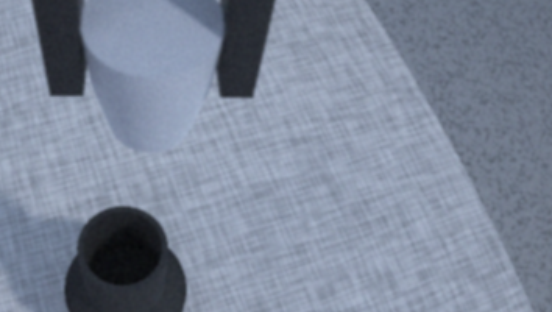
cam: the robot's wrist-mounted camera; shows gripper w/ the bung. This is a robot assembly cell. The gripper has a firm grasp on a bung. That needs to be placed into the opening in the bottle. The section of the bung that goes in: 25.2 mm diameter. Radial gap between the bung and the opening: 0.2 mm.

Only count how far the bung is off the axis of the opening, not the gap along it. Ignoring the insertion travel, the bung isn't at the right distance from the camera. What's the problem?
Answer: It's too far from the camera.

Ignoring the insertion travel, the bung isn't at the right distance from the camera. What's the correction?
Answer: Bring it closer to the camera.
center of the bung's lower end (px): (150, 115)
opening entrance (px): (122, 247)
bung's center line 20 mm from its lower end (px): (151, 63)
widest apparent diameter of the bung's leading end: 84 px
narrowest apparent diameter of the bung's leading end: 71 px
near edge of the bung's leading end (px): (151, 152)
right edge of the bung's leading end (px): (192, 115)
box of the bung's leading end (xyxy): [107, 81, 192, 152]
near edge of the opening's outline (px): (123, 285)
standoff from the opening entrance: 68 mm
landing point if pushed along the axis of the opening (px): (147, 228)
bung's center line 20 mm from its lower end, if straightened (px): (151, 63)
